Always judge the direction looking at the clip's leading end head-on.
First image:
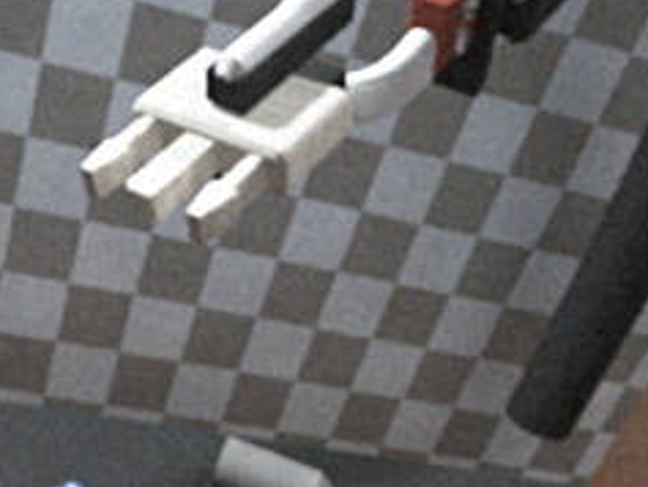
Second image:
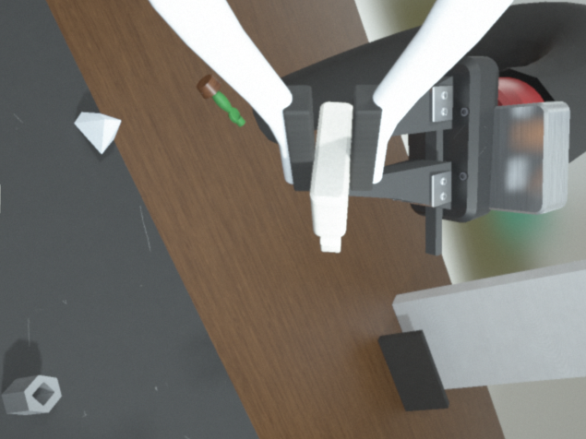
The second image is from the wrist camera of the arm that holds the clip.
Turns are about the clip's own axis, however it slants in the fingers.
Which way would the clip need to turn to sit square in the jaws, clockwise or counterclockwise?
Clockwise
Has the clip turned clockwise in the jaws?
No
